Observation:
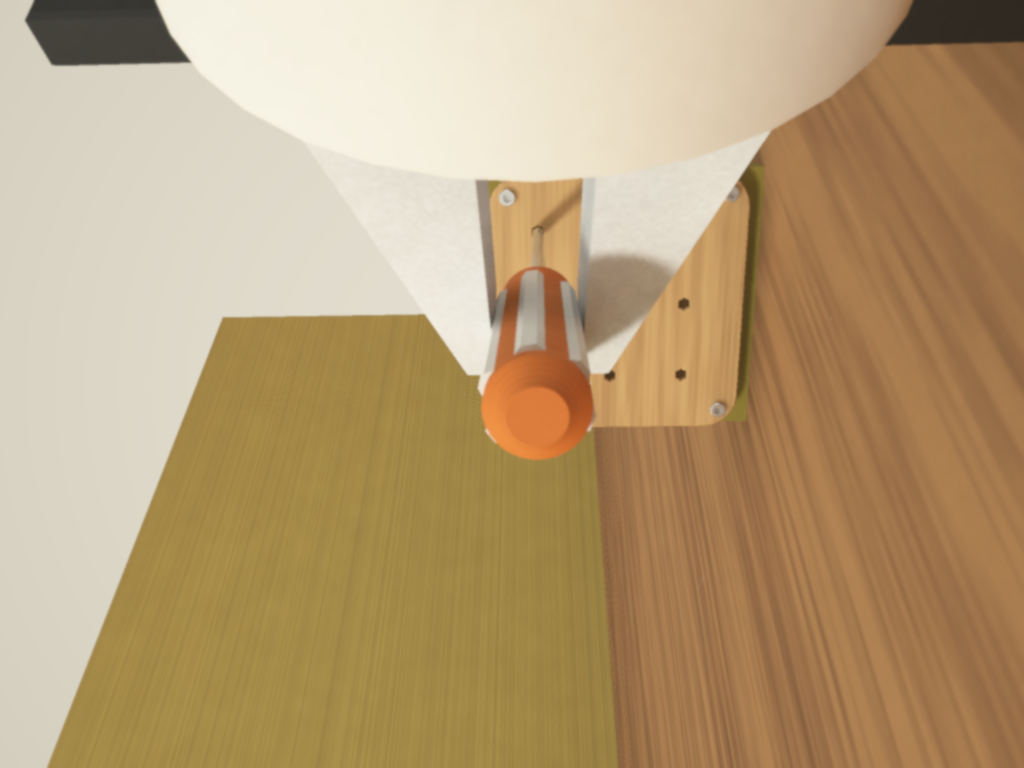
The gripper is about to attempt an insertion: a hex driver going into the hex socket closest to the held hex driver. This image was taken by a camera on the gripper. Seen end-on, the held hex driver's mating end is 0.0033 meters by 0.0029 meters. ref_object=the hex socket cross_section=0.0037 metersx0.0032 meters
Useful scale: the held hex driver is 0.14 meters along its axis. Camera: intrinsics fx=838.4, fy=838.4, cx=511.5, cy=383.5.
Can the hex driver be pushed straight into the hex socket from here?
Yes. It's lined up and straight, so push it straight in.

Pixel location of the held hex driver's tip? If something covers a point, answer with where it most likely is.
(538, 233)

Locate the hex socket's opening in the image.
(538, 231)

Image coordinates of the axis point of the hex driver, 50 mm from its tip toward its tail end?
(538, 268)

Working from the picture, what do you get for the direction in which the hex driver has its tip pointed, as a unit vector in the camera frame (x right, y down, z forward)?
[0.03, -0.32, 0.95]

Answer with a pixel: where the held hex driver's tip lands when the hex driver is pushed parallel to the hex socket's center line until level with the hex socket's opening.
(538, 232)
